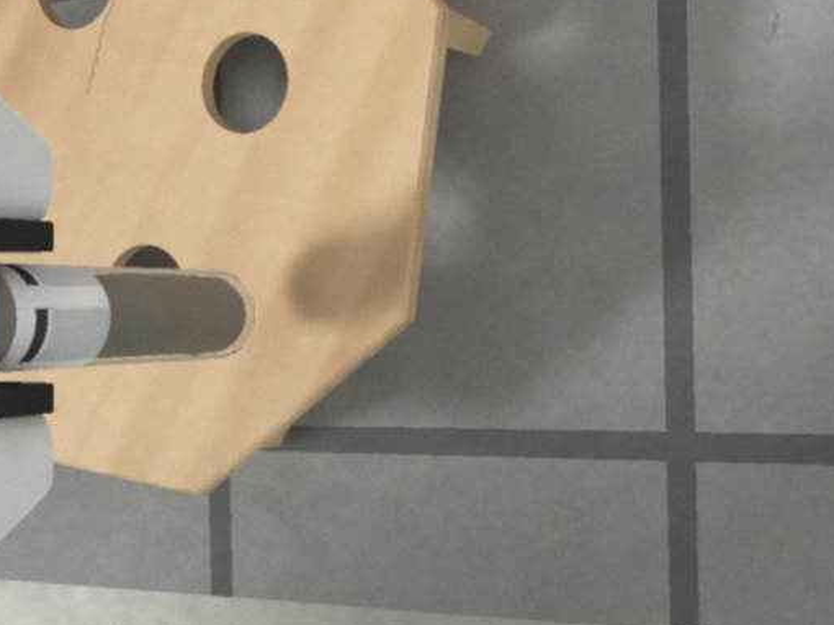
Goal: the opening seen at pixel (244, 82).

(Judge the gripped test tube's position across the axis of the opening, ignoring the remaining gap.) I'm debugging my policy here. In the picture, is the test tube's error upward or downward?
Downward
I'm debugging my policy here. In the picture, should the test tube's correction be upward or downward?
Upward
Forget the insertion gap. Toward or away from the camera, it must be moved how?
Away from the camera
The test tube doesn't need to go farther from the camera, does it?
Yes, it does.
